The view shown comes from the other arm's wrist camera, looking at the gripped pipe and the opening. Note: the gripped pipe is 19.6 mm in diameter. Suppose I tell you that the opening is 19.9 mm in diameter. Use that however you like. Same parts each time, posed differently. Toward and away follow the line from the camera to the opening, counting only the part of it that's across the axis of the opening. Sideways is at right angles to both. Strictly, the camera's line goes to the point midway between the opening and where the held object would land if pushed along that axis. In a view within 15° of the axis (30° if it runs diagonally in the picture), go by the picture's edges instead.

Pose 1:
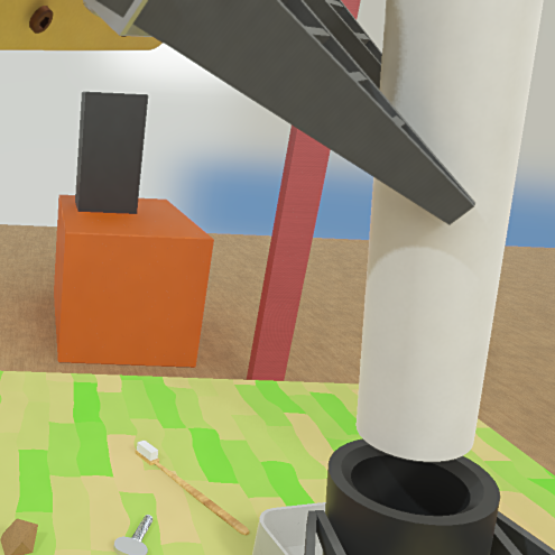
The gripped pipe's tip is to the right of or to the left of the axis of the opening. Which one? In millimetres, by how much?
0.3 mm left
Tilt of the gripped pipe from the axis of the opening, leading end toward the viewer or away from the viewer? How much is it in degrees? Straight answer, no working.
2° away

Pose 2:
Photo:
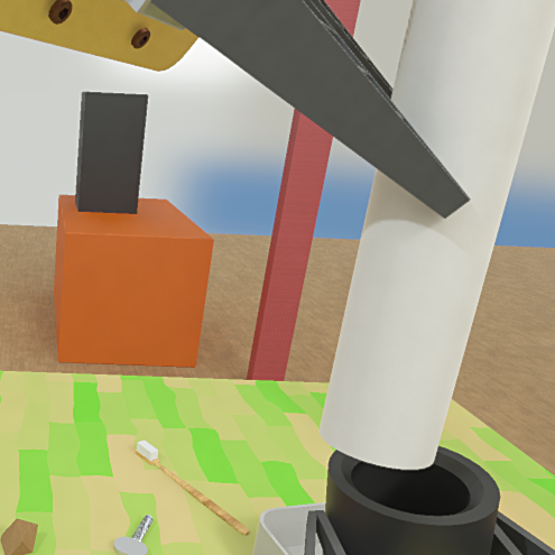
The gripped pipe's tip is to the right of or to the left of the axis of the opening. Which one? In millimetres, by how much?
6.3 mm left
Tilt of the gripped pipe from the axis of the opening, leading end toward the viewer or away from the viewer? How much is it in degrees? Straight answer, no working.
9° toward

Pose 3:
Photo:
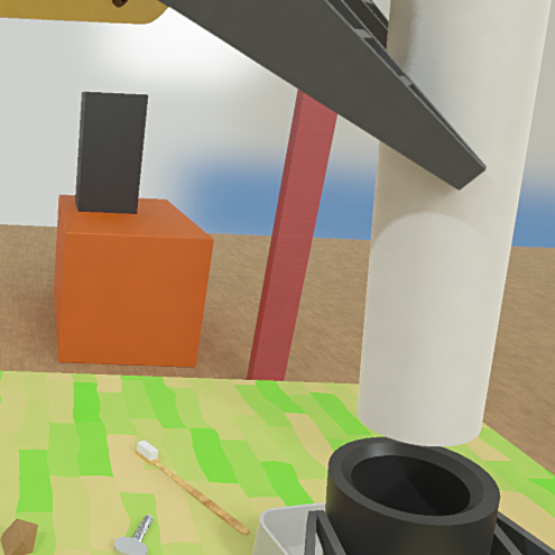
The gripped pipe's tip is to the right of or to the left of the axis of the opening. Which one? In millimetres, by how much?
0.0 mm
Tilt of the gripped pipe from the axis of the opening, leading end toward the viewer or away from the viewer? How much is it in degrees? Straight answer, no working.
0°

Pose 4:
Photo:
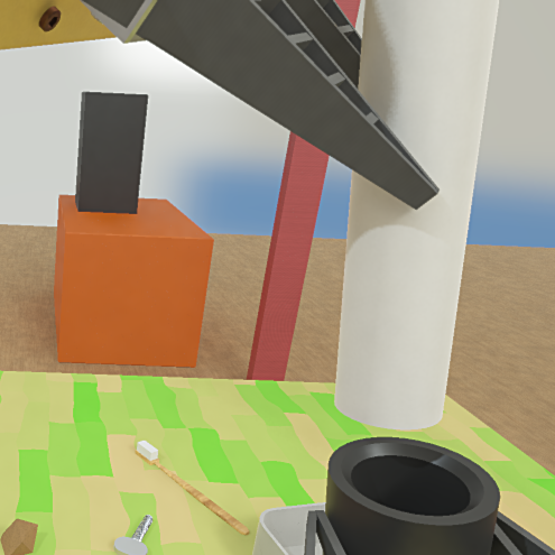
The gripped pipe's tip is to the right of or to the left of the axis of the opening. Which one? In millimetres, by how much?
5.2 mm left
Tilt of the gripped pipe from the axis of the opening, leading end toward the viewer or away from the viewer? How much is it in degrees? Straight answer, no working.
3° toward

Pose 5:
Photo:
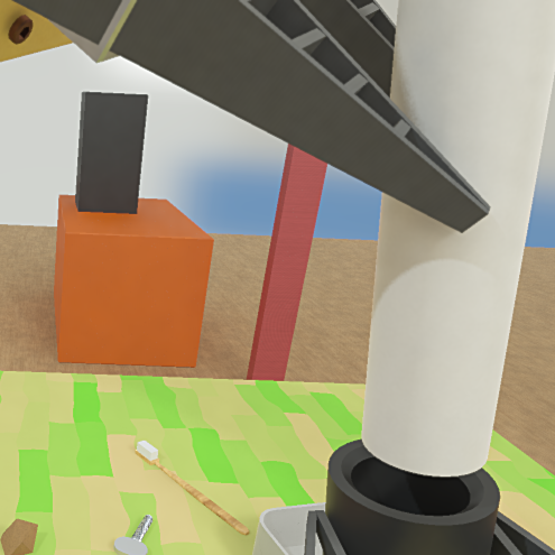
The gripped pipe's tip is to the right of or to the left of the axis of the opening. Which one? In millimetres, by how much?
1.4 mm right
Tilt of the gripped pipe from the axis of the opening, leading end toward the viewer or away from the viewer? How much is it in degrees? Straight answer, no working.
1° away

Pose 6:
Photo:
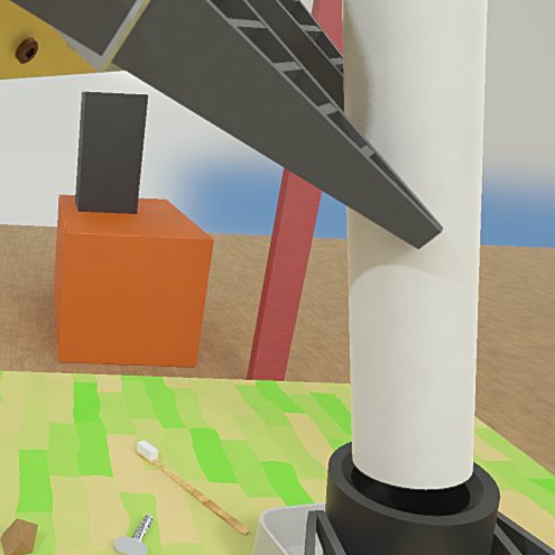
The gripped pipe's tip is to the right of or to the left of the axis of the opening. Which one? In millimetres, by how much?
0.2 mm left
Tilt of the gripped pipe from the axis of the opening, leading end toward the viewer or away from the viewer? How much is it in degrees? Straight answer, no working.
4° toward

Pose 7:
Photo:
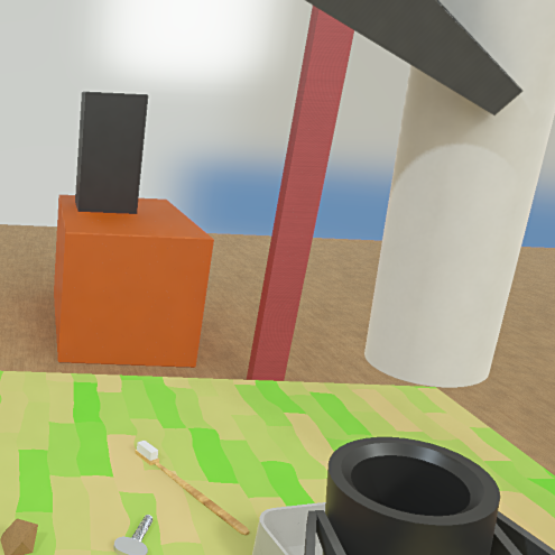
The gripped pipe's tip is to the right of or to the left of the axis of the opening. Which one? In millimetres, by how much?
0.2 mm right
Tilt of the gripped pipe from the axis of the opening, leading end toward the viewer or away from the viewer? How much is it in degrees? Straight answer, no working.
1° away

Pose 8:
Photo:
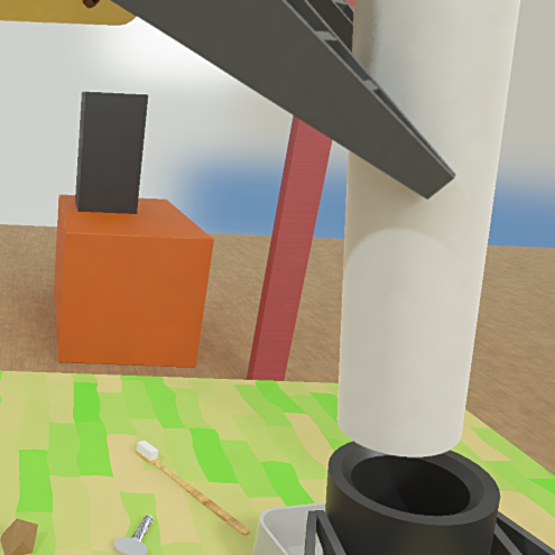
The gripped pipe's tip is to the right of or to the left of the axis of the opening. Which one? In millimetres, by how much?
2.9 mm left
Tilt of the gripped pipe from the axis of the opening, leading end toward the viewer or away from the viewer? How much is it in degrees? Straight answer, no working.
3° away
